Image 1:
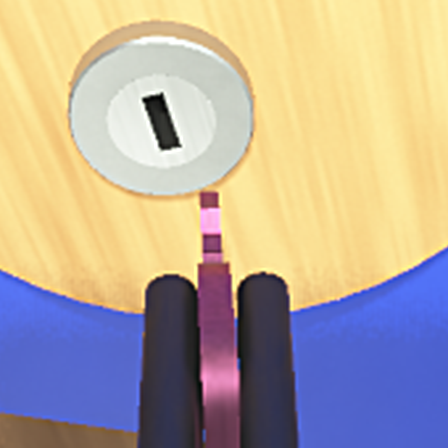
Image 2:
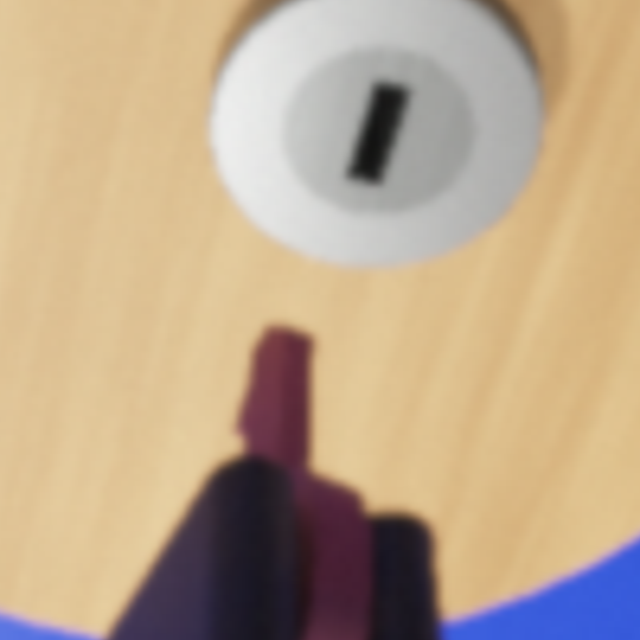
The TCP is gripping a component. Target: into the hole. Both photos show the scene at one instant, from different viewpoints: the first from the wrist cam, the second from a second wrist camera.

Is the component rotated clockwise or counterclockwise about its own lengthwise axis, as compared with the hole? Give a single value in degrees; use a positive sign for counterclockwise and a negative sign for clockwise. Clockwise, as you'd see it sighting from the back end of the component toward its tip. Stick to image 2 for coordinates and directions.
-12.9

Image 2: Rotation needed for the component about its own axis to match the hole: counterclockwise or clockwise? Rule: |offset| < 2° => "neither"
Counterclockwise

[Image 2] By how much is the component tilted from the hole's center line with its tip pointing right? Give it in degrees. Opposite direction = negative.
+1.5
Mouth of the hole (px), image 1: (161, 122)
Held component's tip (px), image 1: (208, 199)
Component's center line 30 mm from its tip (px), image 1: (220, 391)
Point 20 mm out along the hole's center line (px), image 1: (159, 221)
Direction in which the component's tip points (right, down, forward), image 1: [-0.08, -0.70, 0.71]
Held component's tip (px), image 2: (274, 341)
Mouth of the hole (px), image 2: (378, 133)
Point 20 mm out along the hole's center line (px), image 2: (387, 308)
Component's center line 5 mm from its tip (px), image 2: (271, 392)
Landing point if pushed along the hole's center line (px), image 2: (275, 148)
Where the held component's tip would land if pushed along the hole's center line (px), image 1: (206, 91)

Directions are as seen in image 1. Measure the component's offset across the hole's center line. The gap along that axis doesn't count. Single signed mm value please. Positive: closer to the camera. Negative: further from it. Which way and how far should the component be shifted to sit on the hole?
-4.6

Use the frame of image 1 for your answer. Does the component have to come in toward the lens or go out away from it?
out
